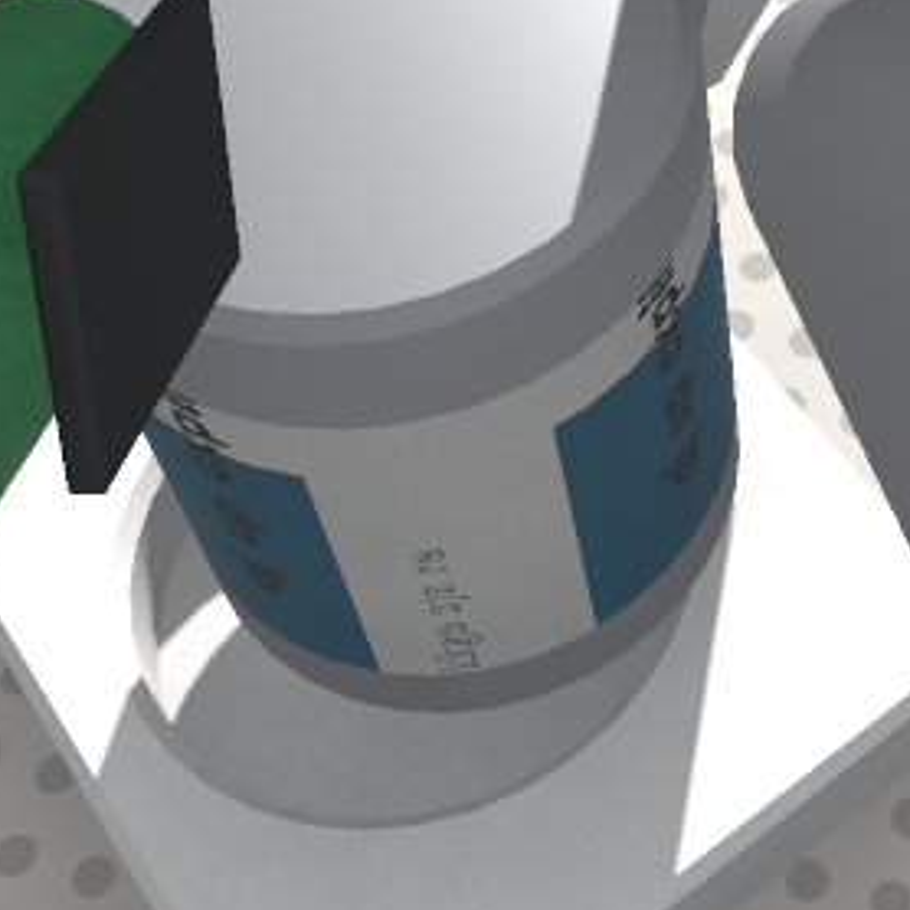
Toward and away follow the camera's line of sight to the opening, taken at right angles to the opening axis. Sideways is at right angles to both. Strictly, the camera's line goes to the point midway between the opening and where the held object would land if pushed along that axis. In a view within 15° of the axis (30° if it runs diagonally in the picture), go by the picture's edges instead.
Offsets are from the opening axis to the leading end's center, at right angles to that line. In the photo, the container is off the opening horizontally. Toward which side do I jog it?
The left side

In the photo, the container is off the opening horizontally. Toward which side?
The right side

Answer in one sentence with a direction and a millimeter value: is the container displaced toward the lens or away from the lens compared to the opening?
It is displaced 5.8 mm away from the lens.
